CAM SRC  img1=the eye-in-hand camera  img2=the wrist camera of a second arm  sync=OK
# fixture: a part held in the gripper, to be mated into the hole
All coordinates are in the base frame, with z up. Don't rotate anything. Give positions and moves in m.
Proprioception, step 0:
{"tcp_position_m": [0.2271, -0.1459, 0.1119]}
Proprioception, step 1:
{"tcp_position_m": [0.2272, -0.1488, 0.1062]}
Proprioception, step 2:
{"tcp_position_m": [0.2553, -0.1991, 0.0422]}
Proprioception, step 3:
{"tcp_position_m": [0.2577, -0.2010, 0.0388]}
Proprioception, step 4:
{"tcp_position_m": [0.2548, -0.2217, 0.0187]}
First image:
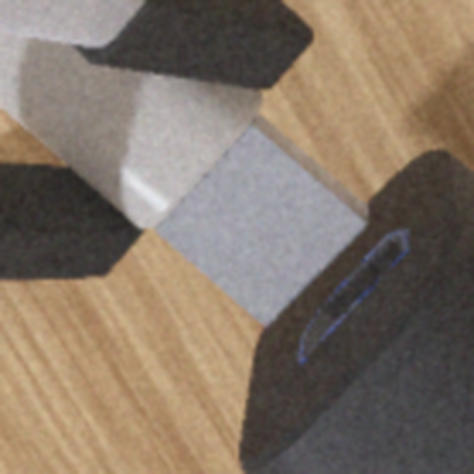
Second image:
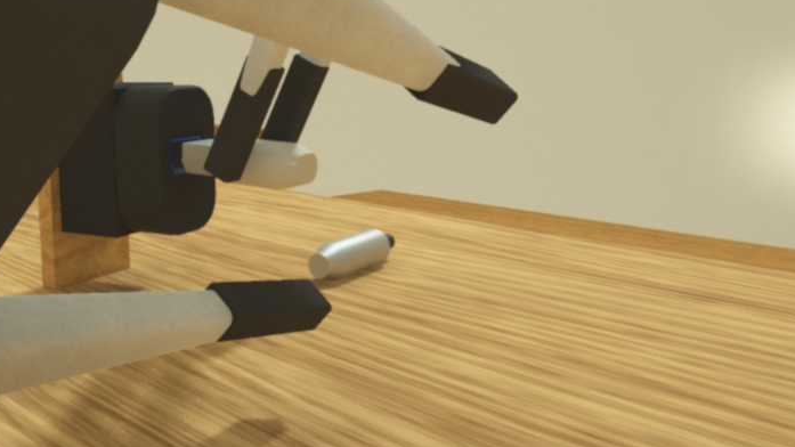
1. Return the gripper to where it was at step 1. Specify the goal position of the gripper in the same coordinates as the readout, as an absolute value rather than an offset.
[0.2272, -0.1488, 0.1062]
